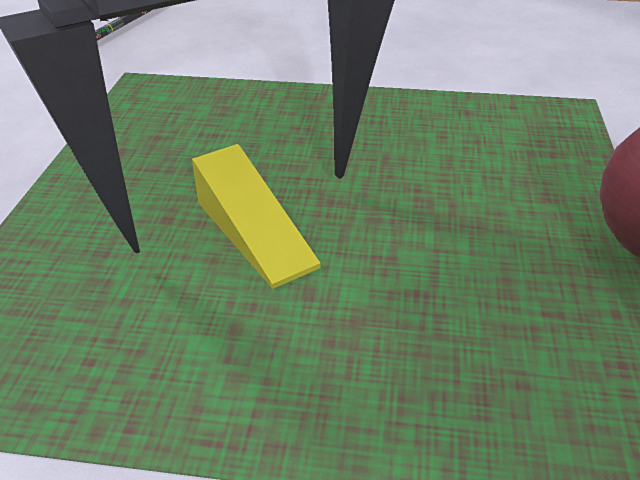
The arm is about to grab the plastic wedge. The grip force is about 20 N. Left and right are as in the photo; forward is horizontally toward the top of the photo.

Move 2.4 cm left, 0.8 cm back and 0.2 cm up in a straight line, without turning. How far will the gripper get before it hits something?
All the way
